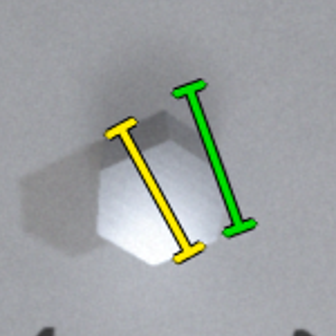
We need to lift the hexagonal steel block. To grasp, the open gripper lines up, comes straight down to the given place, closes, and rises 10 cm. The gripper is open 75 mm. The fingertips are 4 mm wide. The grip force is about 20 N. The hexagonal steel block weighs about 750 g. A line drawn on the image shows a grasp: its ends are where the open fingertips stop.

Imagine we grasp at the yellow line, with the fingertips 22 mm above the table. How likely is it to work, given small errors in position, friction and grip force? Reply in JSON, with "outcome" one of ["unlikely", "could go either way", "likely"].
{"outcome": "likely"}
